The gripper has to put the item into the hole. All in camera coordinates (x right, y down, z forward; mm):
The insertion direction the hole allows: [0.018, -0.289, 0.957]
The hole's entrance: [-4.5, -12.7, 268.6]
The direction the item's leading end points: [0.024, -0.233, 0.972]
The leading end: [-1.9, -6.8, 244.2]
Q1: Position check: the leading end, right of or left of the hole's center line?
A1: Right
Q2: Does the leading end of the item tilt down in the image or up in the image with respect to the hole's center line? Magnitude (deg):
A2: Down, 3.3°
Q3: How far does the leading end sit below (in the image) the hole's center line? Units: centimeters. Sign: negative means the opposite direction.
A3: -0.15
